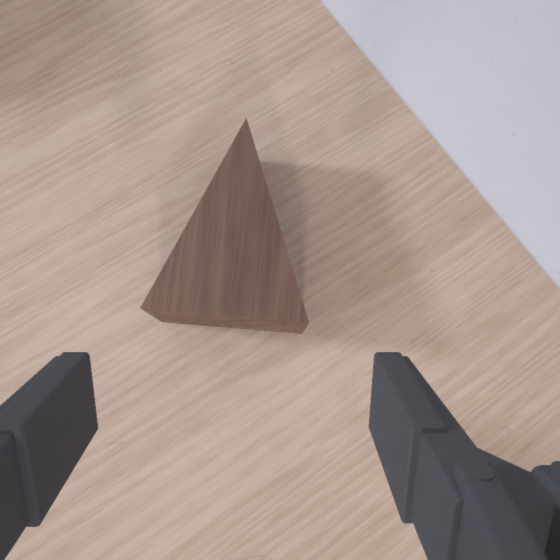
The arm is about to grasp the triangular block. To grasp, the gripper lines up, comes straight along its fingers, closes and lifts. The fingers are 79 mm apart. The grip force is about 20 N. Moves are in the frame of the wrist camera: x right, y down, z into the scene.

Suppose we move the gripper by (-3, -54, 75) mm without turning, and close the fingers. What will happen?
It's held firmly, and lifts cleanly.

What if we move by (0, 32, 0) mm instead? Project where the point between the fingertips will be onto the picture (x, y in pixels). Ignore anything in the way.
(233, 503)

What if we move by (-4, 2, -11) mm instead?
(212, 410)

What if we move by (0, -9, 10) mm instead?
(237, 355)

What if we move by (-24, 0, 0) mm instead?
(150, 391)

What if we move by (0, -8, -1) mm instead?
(233, 365)

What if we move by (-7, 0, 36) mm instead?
(224, 367)

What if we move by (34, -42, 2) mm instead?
(352, 245)

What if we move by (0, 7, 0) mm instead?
(233, 416)
